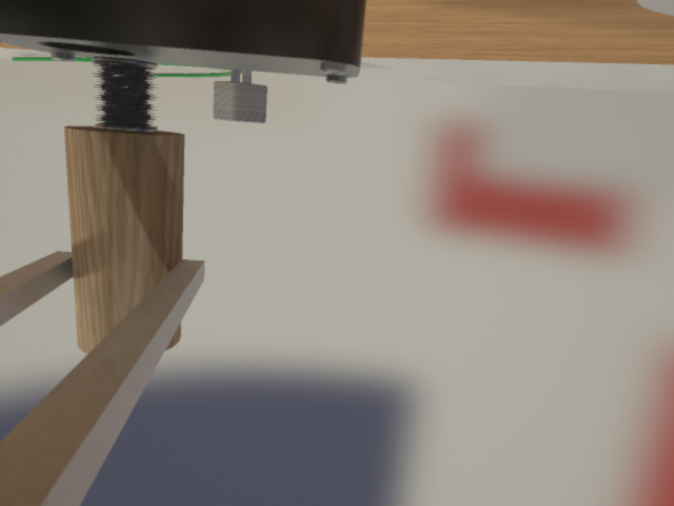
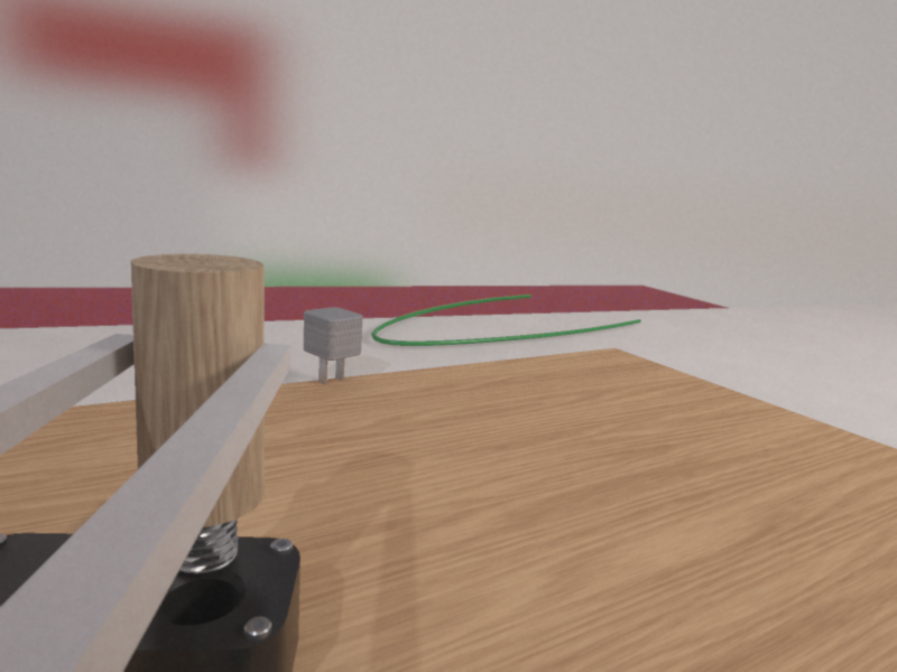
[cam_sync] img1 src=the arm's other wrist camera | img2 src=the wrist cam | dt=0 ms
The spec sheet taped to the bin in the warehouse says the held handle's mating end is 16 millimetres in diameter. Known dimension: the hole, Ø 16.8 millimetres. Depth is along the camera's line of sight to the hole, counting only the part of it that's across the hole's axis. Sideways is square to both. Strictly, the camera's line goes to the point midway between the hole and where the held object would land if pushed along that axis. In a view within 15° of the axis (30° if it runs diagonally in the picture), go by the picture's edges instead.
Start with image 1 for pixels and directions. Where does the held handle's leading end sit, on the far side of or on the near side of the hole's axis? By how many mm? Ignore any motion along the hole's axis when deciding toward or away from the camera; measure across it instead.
11.4 mm to the far side
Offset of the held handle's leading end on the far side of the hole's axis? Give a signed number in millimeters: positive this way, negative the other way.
+11.4
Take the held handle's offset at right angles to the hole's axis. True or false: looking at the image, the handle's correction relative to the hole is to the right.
False
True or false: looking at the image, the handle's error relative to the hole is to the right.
True
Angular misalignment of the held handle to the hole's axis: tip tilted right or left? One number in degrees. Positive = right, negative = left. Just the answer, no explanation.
0
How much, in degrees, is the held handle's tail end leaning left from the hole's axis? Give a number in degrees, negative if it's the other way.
0
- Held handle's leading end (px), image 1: x=125, y=60
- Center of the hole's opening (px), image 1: x=88, y=49
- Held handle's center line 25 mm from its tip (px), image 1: x=127, y=161
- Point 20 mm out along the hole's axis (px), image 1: x=91, y=140
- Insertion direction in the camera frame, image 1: [0.08, -0.97, -0.25]
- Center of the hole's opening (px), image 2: x=200, y=594
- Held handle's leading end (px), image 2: x=205, y=556
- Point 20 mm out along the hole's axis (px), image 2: x=198, y=518
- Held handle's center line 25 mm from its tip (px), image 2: x=203, y=466
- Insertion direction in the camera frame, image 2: [-0.08, 0.97, 0.25]
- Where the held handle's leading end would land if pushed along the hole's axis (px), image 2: x=205, y=559
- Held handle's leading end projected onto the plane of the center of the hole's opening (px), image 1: x=125, y=57
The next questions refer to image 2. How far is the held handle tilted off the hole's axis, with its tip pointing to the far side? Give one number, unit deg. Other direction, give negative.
0
